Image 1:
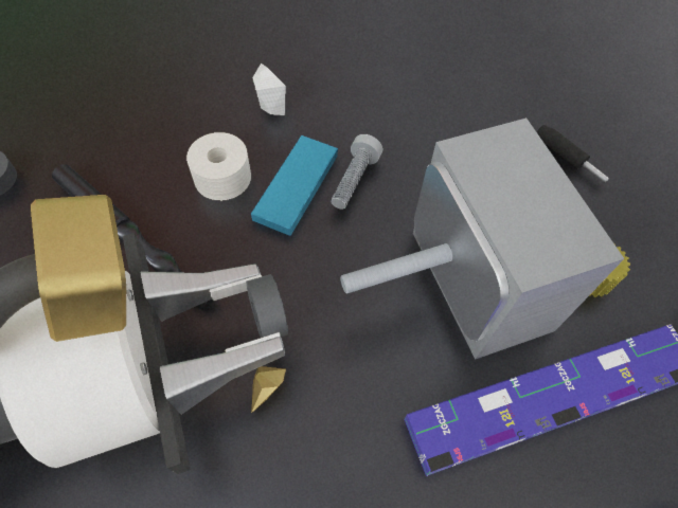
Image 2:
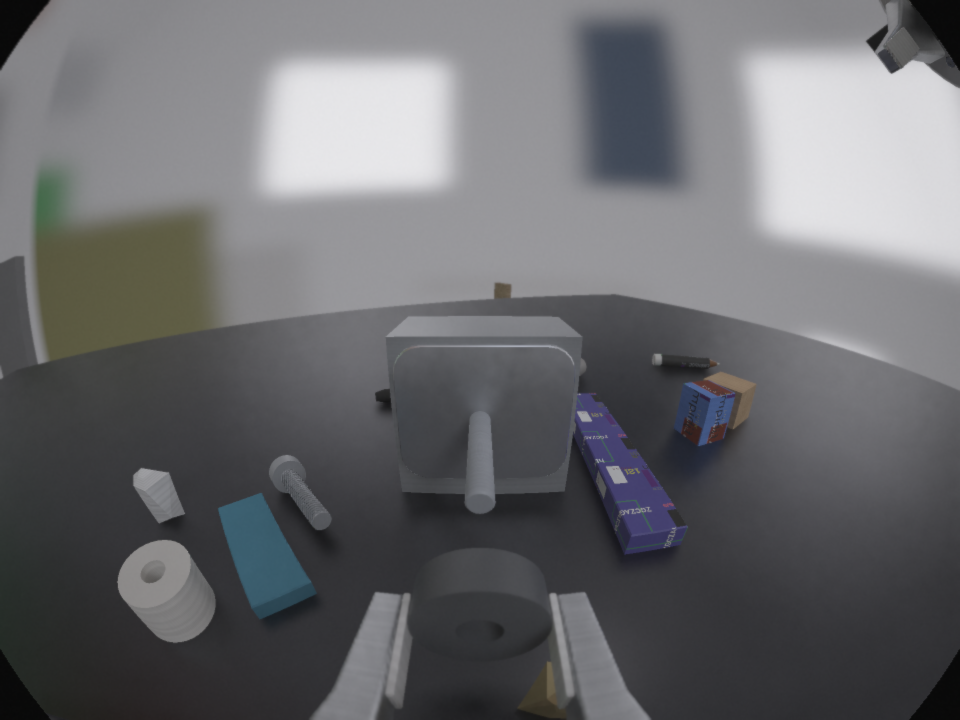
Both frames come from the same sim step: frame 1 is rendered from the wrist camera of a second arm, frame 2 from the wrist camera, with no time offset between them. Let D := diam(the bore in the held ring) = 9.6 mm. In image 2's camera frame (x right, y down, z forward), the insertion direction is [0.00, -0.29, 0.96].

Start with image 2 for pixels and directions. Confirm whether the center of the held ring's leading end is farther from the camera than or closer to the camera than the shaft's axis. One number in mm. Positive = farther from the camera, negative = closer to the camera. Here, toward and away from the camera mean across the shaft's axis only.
-0.2
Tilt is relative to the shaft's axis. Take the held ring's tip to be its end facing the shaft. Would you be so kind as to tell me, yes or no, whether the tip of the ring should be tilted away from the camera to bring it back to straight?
No
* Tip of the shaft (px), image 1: (343, 284)
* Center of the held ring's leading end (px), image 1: (279, 304)
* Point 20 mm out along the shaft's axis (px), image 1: (302, 297)
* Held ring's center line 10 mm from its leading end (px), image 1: (257, 310)
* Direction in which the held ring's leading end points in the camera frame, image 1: [0.94, -0.25, 0.23]
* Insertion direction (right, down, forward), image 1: [0.94, -0.28, 0.18]
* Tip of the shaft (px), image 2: (480, 504)
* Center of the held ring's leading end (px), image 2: (480, 590)
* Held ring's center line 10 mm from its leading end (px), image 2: (479, 625)
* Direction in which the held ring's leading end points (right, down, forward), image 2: [0.00, -0.24, 0.97]
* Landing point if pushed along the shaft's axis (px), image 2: (480, 503)
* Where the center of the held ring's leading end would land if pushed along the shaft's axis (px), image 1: (343, 284)
